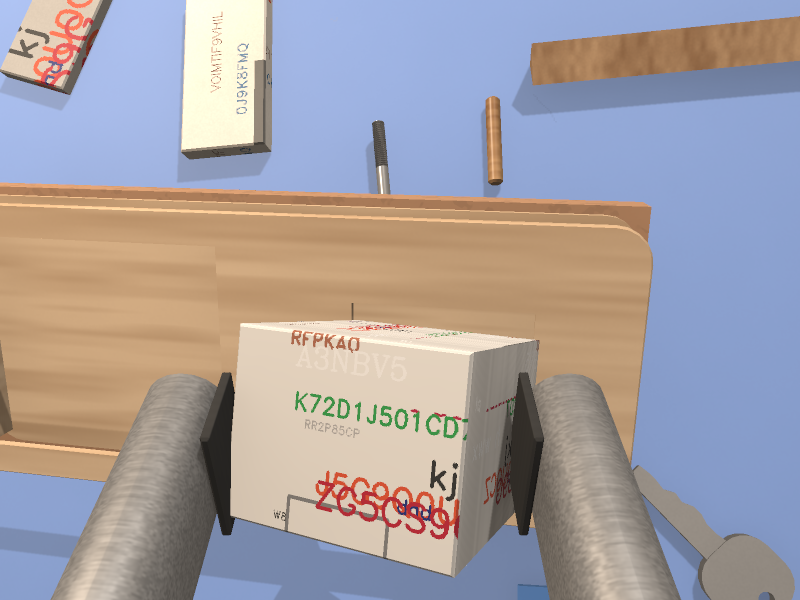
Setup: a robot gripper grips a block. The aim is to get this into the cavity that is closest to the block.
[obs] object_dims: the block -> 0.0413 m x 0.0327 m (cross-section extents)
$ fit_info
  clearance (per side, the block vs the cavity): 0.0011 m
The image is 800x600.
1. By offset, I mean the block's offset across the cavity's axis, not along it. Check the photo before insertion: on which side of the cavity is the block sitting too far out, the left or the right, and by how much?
The right, 1 mm
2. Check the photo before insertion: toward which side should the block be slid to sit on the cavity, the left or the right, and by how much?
The left, 1 mm
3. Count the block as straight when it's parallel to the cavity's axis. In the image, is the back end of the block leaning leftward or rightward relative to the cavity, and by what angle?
Leftward, 18°
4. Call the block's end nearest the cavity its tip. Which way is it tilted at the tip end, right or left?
right
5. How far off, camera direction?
1 mm too close to the camera.
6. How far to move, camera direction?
1 mm away from the camera.
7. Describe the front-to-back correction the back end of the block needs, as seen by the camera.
Leaning away from the camera
